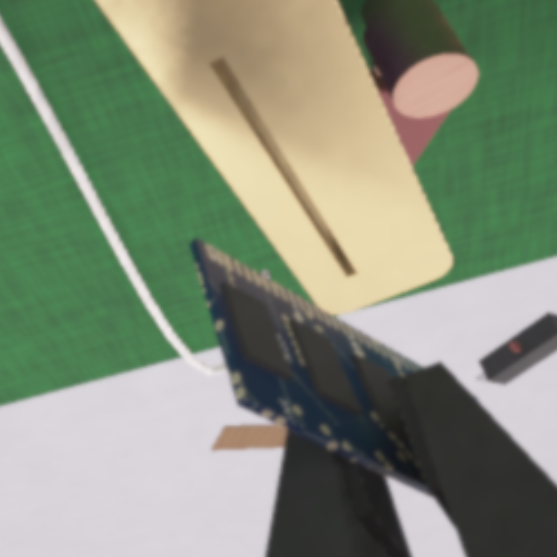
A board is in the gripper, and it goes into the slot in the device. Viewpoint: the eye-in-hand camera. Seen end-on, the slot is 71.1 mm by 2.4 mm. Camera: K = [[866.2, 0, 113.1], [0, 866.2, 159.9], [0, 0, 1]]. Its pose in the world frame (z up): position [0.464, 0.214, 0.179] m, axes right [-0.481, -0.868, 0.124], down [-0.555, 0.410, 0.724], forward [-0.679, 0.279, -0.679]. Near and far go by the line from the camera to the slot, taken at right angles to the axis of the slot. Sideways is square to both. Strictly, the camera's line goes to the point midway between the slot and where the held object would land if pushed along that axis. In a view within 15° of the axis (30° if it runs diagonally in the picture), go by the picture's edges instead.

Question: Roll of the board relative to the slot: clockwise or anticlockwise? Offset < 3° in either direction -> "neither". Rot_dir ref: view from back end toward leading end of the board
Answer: anticlockwise
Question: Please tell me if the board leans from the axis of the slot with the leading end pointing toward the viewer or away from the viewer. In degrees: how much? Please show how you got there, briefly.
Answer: If it were straight, the board would be seen about 61° from end-on
It's seen about 49° from end-on
Its back end leans 61 - 49 = 12° toward the viewer, so its leading end points away from the viewer
Answer: 12° away
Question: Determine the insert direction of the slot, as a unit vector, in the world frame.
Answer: [0.00, 0.00, -1.00]
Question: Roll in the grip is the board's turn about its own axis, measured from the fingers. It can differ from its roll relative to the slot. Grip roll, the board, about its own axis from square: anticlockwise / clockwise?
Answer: anticlockwise
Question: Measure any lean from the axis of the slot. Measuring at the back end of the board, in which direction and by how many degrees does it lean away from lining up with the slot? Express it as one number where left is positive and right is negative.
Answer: -5°
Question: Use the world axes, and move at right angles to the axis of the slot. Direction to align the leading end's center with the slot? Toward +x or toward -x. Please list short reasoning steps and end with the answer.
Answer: Move to the right ≈ -0.1 mm, along [-0.14, -0.99, 0.00]
Move away from the viewer ≈ -10.8 mm, along [-0.99, 0.14, 0.00]
x: -0.1 × -0.14 + -10.8 × -0.99 = 10.7 mm
Answer: +x
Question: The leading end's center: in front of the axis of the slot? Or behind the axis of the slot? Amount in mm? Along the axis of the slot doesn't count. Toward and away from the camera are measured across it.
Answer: 10.8 mm behind
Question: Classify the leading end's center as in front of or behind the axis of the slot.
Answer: behind
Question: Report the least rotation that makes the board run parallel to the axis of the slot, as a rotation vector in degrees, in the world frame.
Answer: [-6, -12, 0]
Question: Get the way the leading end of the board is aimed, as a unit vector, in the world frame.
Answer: [-0.21, 0.11, -0.97]
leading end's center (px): (346, 327)
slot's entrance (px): (294, 184)
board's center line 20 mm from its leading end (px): (390, 419)
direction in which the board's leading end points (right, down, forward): [-0.11, -0.54, 0.83]
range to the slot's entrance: 16.0 cm
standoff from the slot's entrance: 24.3 mm
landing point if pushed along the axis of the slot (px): (307, 217)
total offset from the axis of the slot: 10.8 mm
